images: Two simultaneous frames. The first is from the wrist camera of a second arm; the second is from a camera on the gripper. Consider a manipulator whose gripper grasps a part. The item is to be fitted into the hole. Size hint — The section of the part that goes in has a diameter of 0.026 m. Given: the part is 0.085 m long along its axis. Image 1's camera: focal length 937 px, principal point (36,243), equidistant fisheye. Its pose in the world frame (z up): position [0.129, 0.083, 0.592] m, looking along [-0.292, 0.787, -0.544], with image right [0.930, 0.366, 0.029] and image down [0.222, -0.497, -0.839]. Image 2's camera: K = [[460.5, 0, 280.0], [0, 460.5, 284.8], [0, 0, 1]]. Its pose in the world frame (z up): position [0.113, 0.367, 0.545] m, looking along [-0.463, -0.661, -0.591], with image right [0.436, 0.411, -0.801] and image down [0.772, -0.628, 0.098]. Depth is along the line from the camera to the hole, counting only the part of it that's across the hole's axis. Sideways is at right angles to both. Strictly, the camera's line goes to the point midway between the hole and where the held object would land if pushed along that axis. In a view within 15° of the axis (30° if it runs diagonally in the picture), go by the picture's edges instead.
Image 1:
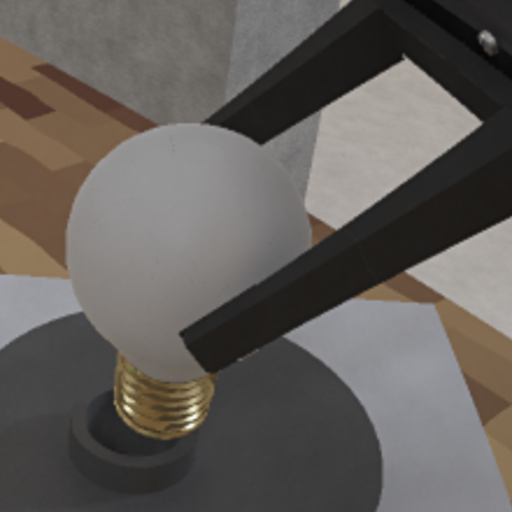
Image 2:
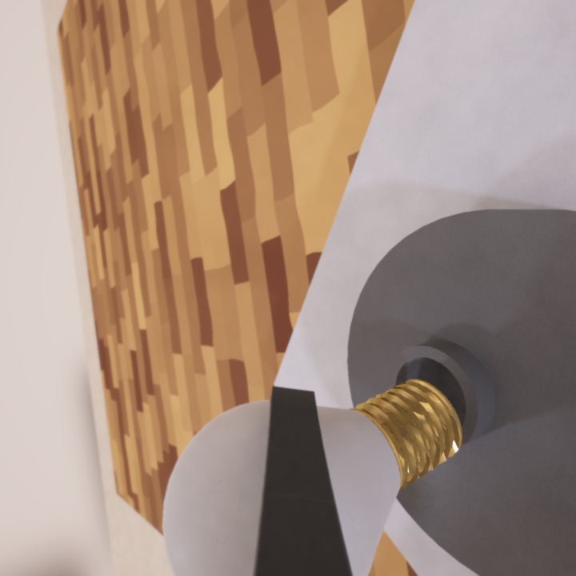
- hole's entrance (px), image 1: (135,420)
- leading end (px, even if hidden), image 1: (161,400)
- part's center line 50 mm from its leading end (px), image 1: (184,272)
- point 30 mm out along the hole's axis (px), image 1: (146,332)
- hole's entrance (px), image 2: (428,397)
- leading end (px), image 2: (429,416)
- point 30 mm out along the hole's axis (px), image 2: (365,422)
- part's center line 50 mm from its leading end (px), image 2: (297,493)
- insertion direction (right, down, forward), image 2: [0.80, -0.10, 0.59]
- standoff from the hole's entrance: 7.1 mm
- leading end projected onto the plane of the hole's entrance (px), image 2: (443,410)
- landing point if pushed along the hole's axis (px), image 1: (158,420)

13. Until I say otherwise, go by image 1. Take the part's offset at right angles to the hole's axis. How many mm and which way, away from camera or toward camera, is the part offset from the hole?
1.3 mm away from the camera.

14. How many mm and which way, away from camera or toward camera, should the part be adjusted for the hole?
1.3 mm toward the camera.

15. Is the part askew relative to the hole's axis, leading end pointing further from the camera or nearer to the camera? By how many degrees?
further, 13°

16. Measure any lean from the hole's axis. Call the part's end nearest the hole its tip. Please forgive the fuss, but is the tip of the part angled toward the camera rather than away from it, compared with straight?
No

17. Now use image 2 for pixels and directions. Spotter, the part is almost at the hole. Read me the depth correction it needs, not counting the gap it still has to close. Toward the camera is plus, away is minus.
-3.3 mm
